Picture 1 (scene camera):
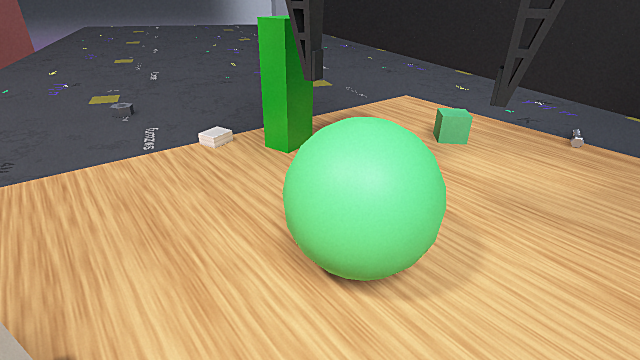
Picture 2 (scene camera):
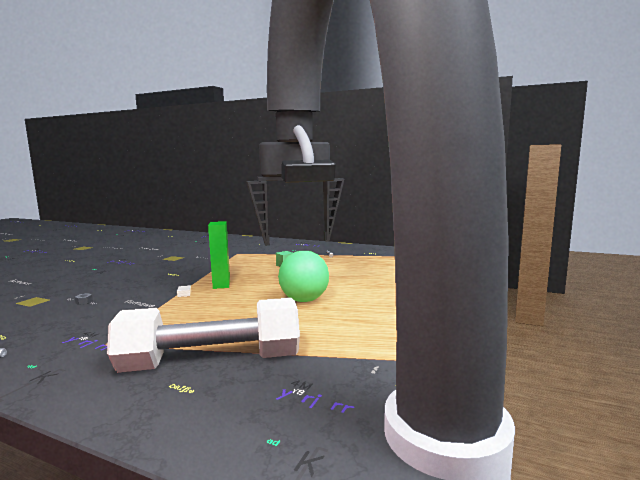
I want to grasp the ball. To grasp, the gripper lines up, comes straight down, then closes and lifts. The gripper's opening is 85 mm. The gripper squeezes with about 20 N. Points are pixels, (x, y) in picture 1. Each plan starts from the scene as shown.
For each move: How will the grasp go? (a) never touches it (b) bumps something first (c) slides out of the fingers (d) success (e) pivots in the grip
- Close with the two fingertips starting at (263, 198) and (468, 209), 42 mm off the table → d
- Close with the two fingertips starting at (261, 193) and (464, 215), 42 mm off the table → d
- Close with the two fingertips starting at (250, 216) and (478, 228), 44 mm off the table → c
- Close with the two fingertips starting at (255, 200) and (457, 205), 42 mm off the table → d
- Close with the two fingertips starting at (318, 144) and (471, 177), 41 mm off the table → c
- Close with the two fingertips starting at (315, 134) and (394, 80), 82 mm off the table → a
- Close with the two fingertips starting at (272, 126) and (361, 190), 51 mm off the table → b
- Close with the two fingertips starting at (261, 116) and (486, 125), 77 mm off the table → a
